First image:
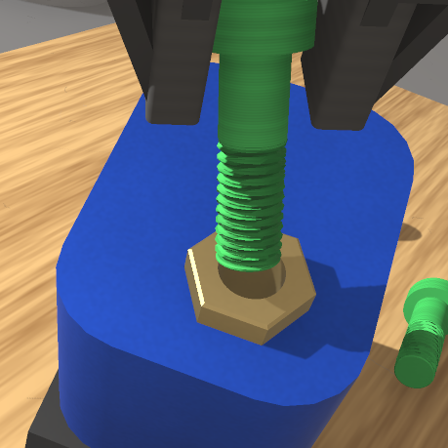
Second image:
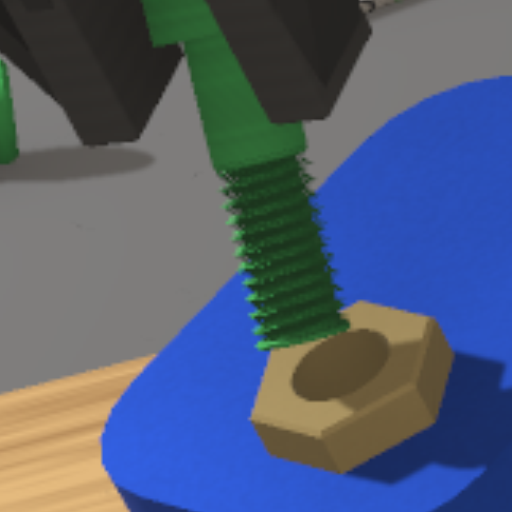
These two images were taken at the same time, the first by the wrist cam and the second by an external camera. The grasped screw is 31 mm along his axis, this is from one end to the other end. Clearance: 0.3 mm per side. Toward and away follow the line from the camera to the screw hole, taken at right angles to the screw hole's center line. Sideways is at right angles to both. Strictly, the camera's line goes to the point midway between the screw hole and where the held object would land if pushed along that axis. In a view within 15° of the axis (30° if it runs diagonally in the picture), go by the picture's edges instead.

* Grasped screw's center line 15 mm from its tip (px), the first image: (252, 138)
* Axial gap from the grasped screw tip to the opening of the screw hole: 3.7 mm
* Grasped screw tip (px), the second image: (304, 339)
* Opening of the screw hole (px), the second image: (340, 365)
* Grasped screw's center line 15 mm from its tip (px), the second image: (260, 156)
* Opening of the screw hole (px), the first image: (251, 269)
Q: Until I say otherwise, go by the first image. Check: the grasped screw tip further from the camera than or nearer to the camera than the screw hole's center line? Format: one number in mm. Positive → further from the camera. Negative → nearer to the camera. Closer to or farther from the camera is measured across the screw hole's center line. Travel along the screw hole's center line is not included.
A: -1.3
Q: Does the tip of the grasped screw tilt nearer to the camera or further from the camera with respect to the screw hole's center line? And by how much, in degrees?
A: Nearer, 28 degrees
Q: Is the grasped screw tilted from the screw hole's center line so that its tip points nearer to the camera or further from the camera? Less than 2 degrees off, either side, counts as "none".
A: Nearer
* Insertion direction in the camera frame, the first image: [-0.04, 0.54, 0.84]
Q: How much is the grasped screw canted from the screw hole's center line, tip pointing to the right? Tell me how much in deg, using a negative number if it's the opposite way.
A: 14
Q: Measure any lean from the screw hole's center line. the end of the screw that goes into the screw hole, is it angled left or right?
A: right
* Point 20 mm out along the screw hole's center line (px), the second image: (238, 177)
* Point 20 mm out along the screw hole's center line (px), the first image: (286, 166)
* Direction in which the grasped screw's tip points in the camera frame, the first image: [0.04, 0.90, 0.44]
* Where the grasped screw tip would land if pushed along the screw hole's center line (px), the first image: (242, 275)
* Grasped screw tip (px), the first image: (247, 258)
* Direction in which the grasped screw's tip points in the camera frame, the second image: [0.24, 0.97, 0.05]
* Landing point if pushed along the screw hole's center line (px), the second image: (323, 374)
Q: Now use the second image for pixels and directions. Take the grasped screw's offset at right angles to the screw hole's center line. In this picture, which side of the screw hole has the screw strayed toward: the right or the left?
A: It has strayed toward the left.
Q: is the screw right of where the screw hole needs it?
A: no
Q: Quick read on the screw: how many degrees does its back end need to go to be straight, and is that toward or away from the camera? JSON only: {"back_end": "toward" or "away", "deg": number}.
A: {"back_end": "toward", "deg": 28}
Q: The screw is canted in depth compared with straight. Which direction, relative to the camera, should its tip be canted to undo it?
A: Away from the camera
